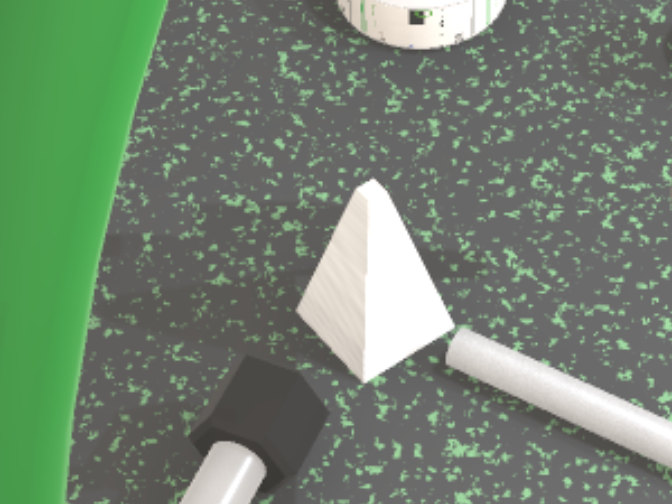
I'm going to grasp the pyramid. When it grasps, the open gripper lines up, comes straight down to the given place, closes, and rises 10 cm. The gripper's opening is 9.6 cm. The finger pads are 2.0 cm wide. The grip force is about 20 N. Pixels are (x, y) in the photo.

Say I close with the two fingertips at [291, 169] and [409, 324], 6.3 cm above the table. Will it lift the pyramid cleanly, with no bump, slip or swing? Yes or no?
Yes
